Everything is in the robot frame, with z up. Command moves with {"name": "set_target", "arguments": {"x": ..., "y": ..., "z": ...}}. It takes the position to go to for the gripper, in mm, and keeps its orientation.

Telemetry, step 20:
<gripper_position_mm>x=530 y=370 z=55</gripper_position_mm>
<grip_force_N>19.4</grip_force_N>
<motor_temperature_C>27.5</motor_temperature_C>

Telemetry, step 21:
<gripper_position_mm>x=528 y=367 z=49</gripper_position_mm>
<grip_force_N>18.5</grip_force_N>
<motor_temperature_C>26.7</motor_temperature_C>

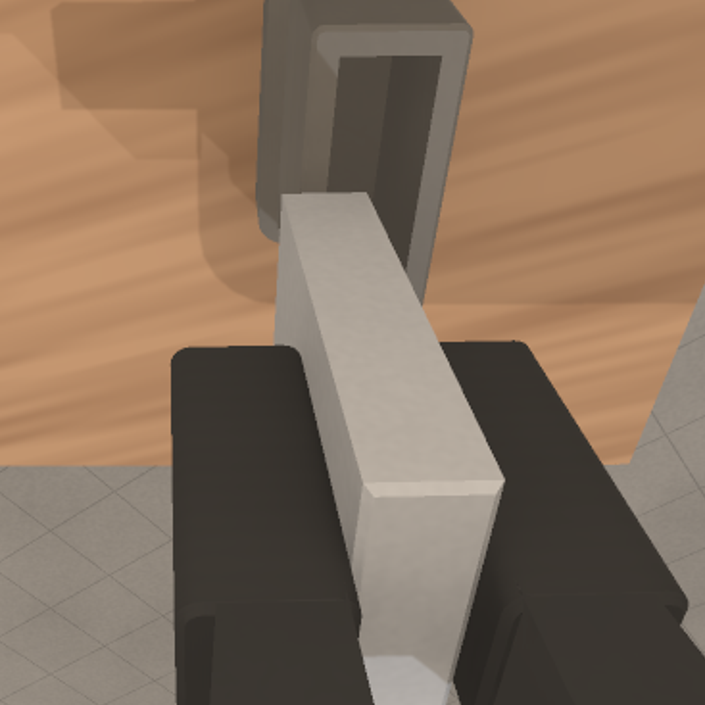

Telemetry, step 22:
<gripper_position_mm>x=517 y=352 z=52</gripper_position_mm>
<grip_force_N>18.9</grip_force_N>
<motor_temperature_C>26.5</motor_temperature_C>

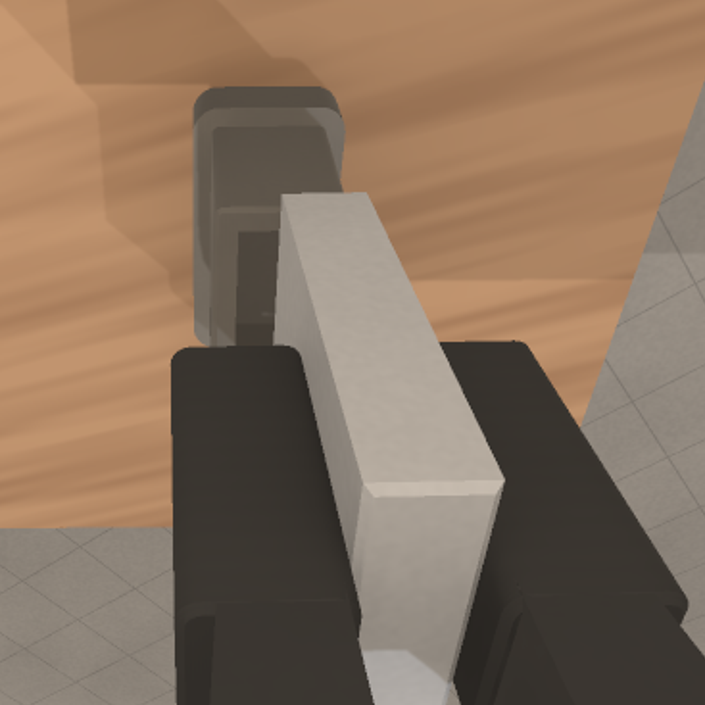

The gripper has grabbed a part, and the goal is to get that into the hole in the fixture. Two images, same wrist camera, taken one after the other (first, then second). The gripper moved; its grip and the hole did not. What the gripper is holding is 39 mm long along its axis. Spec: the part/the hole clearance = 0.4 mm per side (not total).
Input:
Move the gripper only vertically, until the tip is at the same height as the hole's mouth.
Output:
{"name": "set_target", "arguments": {"x": 517, "y": 352, "z": 48}}
